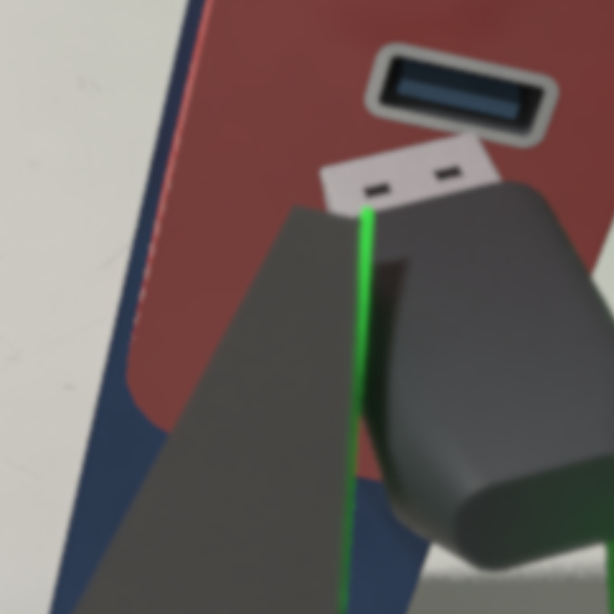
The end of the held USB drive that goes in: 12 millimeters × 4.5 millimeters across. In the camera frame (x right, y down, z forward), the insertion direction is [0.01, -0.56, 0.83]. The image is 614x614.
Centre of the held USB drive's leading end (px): (402, 175)
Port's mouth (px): (461, 95)
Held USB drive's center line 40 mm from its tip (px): (537, 475)
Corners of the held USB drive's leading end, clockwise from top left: (319, 167), (475, 130), (484, 182), (329, 220)
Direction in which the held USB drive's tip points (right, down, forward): [-0.22, -0.37, 0.91]
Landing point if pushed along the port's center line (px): (407, 89)
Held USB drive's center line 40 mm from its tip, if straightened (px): (381, 595)
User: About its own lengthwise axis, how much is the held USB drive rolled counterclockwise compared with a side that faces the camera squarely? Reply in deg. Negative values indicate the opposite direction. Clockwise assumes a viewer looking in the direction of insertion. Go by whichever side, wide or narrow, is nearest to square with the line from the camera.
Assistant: -12
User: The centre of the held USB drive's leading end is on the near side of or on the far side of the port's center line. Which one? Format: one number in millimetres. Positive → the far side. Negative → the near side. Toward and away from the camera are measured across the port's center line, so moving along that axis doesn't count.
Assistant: 0
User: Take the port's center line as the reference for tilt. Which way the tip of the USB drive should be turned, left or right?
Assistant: It should be turned to the right.
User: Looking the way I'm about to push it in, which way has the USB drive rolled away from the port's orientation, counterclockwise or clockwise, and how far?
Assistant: Counterclockwise, 22°.
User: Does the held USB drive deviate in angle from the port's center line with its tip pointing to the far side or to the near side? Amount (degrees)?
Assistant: Far side, 12°
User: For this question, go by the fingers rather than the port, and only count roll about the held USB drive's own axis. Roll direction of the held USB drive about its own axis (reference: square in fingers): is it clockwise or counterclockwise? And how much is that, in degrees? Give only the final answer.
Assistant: Counterclockwise, 24°
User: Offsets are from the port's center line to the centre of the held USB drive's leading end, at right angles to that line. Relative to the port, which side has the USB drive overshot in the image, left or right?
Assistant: Left
